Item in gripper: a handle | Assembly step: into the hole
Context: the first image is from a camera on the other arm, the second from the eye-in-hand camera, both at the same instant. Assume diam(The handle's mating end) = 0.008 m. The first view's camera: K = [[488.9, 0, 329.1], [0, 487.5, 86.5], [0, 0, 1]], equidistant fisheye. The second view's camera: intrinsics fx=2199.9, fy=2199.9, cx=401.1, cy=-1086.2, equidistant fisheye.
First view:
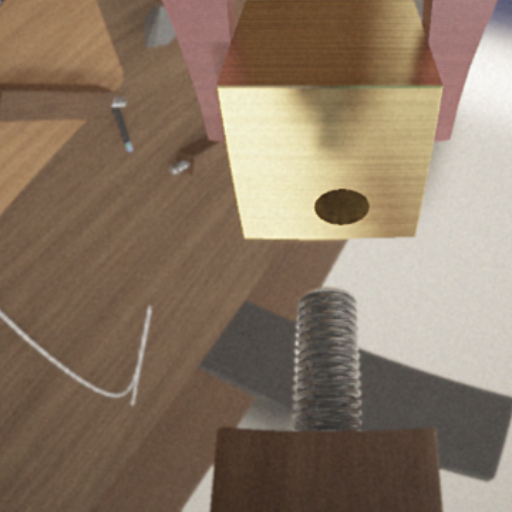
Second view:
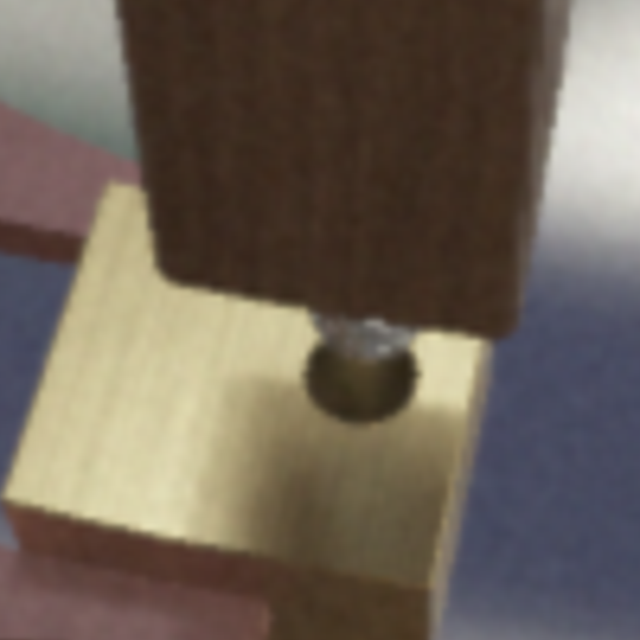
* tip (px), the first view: (327, 300)
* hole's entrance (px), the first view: (341, 207)
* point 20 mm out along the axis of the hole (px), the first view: (344, 323)
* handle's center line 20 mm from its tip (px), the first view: (326, 444)
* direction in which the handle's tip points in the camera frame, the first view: [0.00, -0.57, 0.82]
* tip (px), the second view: (368, 312)
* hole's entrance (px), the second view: (361, 373)
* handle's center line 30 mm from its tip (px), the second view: (365, 90)
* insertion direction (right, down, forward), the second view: [-0.01, 0.88, 0.47]
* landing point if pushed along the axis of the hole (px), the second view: (369, 401)
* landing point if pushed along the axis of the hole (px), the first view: (327, 212)
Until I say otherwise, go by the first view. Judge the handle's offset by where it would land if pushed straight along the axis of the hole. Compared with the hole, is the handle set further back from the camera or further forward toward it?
Further back
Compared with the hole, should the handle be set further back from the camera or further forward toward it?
Further forward
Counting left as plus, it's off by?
2.2 mm
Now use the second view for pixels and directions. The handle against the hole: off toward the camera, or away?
toward the camera
